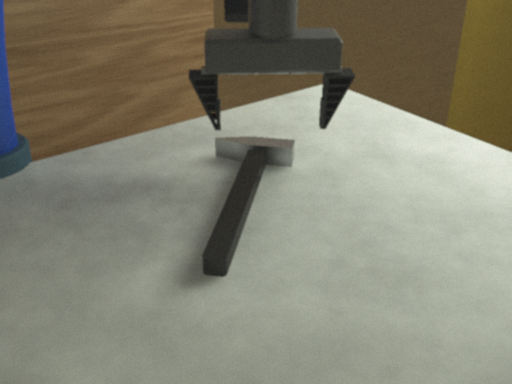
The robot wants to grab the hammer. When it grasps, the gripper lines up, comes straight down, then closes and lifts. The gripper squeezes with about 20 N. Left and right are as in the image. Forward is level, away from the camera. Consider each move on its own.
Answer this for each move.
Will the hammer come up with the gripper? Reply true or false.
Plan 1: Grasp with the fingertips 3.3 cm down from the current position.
true
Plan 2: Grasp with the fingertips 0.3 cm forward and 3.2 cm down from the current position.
true
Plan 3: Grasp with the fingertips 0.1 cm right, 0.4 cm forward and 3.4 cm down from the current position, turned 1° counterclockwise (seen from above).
true
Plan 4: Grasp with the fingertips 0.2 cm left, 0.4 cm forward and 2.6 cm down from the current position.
false
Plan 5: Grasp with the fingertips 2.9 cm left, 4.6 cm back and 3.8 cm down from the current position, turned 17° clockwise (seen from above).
true
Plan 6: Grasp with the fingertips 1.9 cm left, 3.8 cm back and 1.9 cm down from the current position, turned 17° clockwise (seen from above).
false
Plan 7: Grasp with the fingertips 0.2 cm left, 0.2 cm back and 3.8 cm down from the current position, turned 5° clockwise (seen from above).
true
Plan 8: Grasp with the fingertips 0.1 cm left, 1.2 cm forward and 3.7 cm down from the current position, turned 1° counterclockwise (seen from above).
true
